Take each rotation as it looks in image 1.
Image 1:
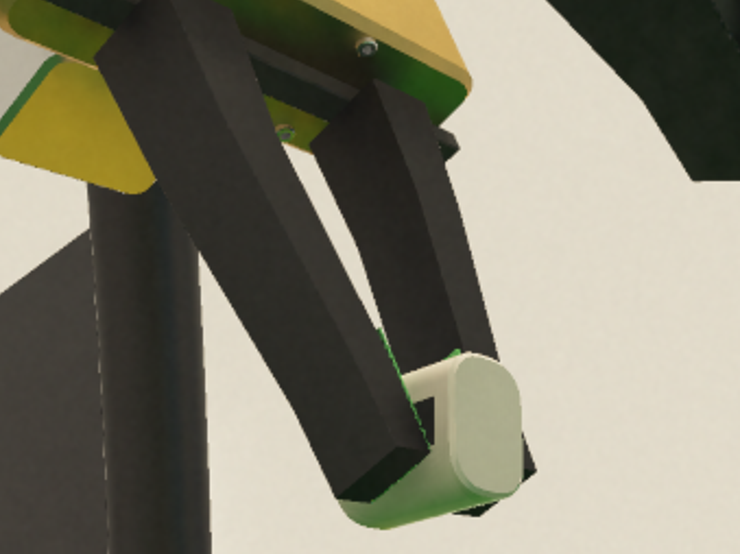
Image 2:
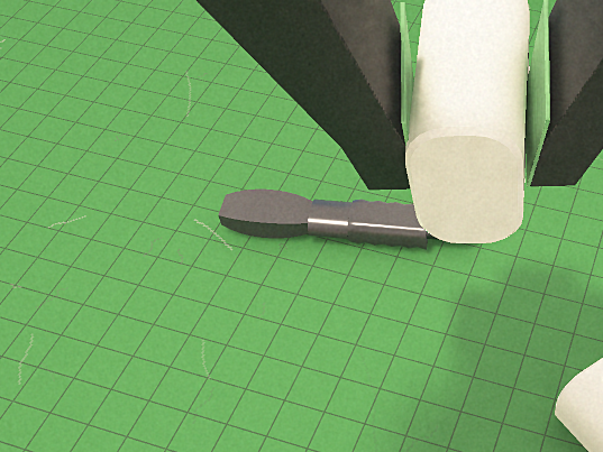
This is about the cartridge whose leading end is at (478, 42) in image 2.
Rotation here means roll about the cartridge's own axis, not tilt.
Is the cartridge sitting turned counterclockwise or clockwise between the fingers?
clockwise
